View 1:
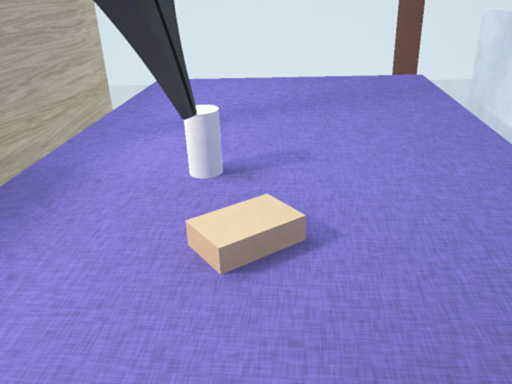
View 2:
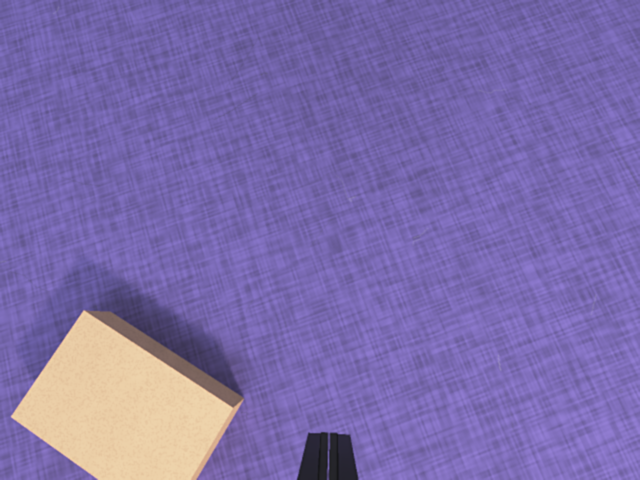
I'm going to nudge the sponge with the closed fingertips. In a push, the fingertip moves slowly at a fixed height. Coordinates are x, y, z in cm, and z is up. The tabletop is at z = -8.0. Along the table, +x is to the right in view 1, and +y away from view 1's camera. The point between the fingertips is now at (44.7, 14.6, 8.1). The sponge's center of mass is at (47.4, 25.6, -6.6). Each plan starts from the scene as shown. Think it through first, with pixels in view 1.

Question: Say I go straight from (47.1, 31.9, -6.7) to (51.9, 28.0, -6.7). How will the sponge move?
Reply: Center of mass: (246, 230)
Path: (244, 202) to (288, 218)
Looking along the push, its line passes 4.7 cm left of the center of mass.
Pushing on the left turns it clockwise.
Answer: It slides, and turns clockwise by about 30° (seen from above).

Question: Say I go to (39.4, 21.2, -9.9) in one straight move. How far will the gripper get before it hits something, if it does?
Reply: Path of the gripper's tip: (190, 117) to (162, 286)
Height above the table: 16.1 cm to -1.9 cm
After 17.8 cm, a finger hits the table at (163, 272).
Answer: About 17.8 cm

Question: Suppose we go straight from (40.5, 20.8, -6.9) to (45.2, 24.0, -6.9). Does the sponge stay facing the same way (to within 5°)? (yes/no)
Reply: Center of mass: (246, 230)
Path: (169, 261) to (223, 241)
The line of the push goes through the center of mass.
That leaves almost no lever to turn it.
Answer: yes

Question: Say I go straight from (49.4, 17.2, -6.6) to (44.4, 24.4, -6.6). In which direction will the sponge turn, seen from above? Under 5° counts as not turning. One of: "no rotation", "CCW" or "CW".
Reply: Center of mass: (246, 230)
Path: (267, 279) to (214, 237)
Looking along the push, its line passes 3.2 cm left of the center of mass.
Pushing on the left turns it clockwise.
Answer: CW

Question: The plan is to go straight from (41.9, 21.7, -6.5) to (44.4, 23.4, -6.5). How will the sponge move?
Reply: Center of mass: (246, 230)
Path: (185, 251) to (213, 241)
The line of the push goes through the center of mass.
That leaves almost no lever to turn it.
Answer: It slides along with almost no turn.

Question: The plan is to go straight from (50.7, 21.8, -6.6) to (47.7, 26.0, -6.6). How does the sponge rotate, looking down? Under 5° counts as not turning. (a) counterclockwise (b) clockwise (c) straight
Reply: Center of mass: (246, 230)
Path: (280, 250) to (249, 228)
Looking along the push, its line passes 0.5 cm right of the center of mass.
Pushing on the right turns it counterclockwise.
Answer: a

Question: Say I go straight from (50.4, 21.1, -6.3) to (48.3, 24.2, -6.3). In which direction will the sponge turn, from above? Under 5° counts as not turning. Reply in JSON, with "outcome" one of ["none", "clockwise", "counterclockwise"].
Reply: Center of mass: (246, 230)
Path: (278, 250) to (254, 234)
Looking along the push, its line passes 0.1 cm left of the center of mass.
That leaves almost no lever to turn it.
Answer: {"outcome": "none"}

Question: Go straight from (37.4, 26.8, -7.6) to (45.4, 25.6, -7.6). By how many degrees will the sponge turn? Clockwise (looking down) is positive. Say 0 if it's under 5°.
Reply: Center of mass: (246, 230)
Path: (150, 235) to (226, 239)
Looking along the push, its line passes 0.3 cm right of the center of mass.
The fingertip meets that side 47° from head-on, so it slides along it, and the force ends up right of the center of mass.
That turns it counterclockwise.
Answer: -18
